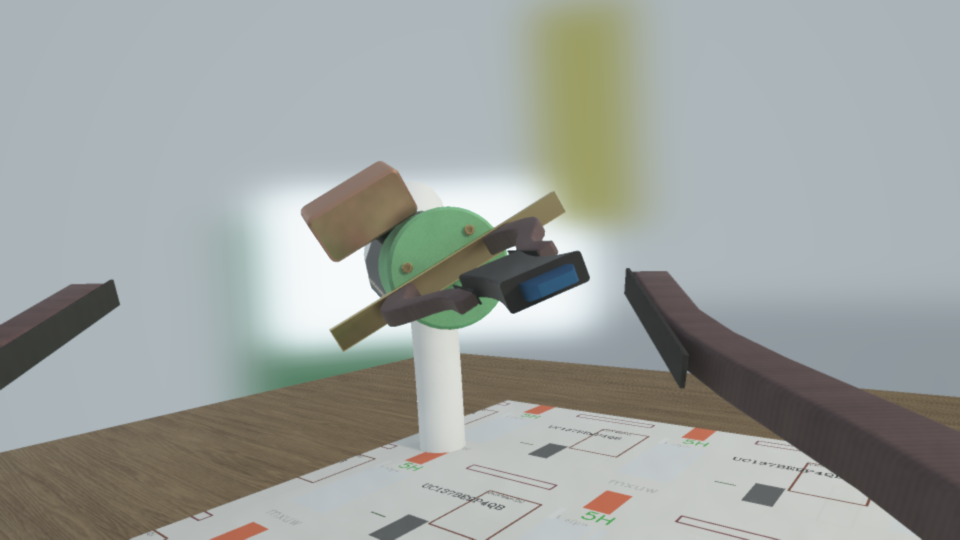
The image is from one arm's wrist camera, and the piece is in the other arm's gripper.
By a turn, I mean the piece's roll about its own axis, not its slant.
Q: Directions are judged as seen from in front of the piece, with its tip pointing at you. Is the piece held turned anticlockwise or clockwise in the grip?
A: clockwise

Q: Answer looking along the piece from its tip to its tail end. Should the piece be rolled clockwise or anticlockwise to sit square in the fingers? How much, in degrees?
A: anticlockwise, 9.6°
